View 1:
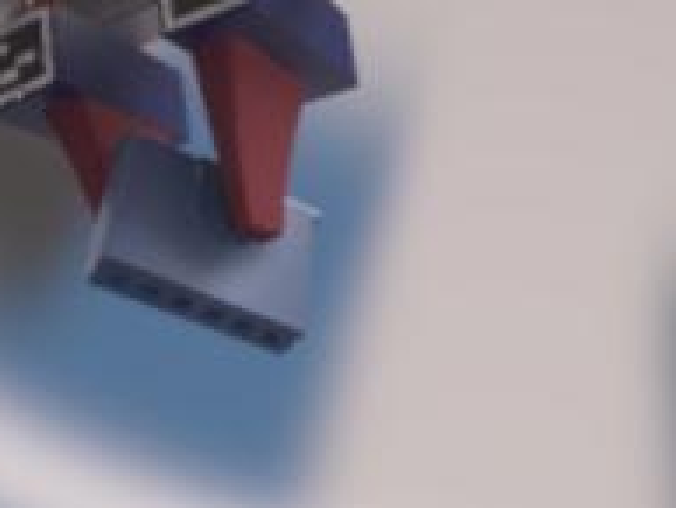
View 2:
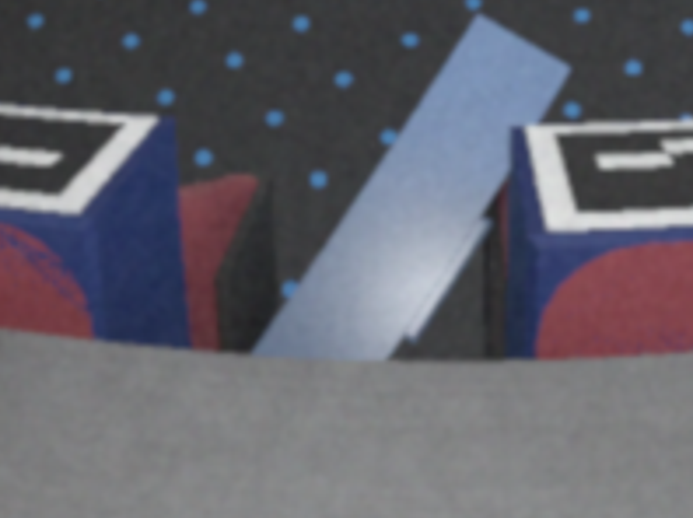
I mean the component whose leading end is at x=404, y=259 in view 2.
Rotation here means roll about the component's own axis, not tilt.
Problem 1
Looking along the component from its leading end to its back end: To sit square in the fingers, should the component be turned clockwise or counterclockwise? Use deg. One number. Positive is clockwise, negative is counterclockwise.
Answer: 32
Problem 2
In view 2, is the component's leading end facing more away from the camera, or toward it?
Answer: Away
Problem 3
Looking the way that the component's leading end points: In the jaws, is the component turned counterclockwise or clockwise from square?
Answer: Clockwise
